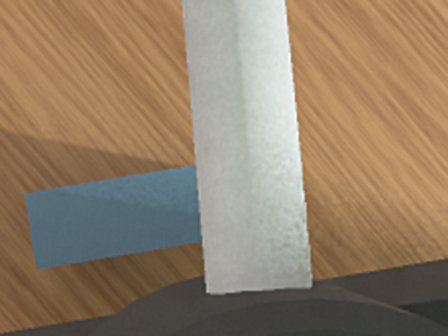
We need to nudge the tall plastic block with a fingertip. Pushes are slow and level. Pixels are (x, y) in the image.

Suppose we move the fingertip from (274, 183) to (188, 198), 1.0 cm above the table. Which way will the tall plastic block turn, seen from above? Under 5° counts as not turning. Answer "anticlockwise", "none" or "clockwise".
none
